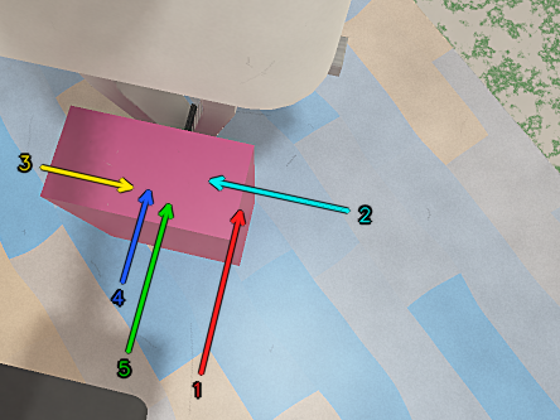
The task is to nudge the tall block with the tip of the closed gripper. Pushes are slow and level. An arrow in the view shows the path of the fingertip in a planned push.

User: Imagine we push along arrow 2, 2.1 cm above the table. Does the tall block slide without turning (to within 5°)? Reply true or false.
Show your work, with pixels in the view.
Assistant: The push goes from (347, 210) to (211, 181).
In the view, it goes mostly left.
The center of mass is at (169, 199). Projected to the push's height, it's at (176, 208).
The push's line passes above the center of mass.
Pushing left, above the center of mass, turns it counterclockwise.
Answer: false
